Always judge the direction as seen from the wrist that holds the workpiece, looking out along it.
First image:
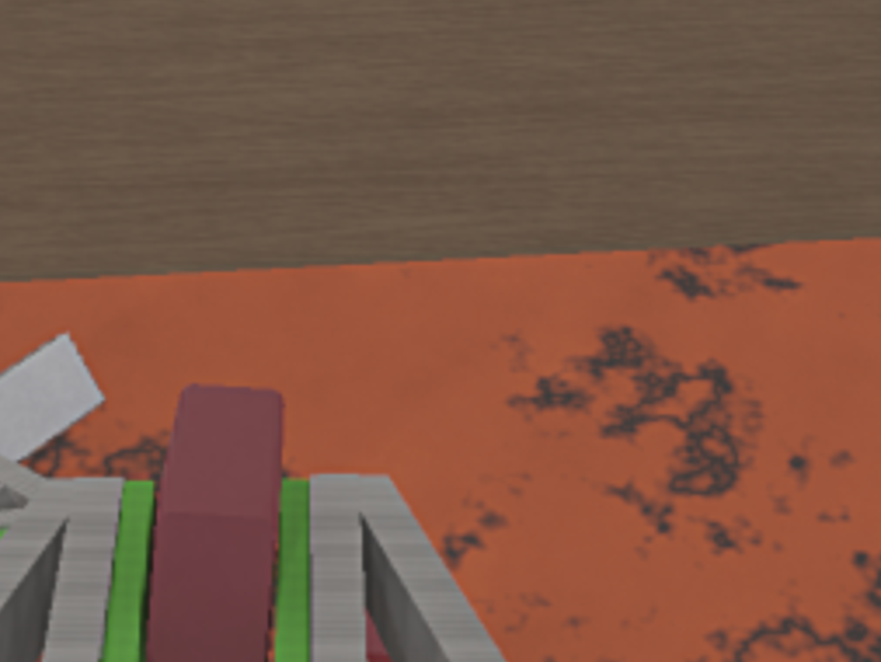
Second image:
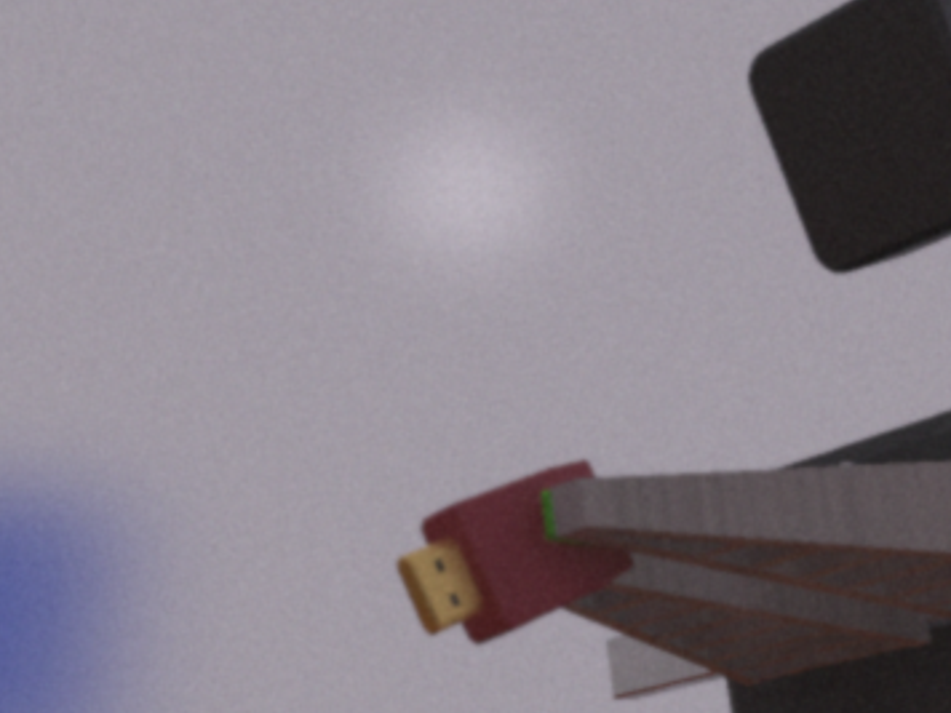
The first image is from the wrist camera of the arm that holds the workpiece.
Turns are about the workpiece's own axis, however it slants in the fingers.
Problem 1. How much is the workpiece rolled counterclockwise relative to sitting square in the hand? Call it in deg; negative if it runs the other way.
-4
